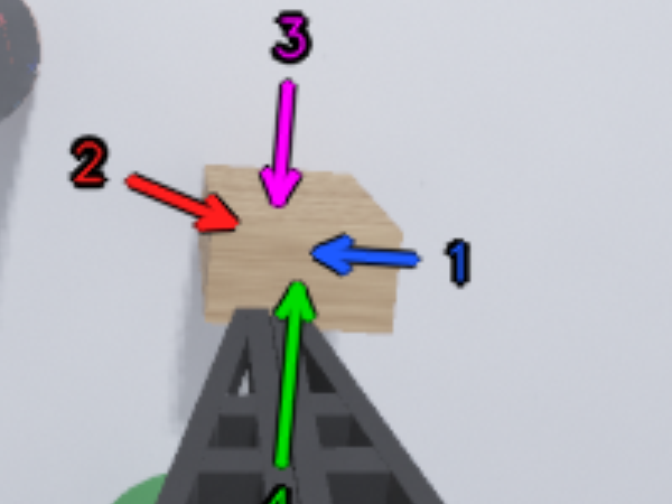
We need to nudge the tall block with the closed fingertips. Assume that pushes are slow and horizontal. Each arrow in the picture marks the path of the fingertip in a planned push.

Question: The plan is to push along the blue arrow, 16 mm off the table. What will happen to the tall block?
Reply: It slides, and turns clockwise by about 25° (seen from above).
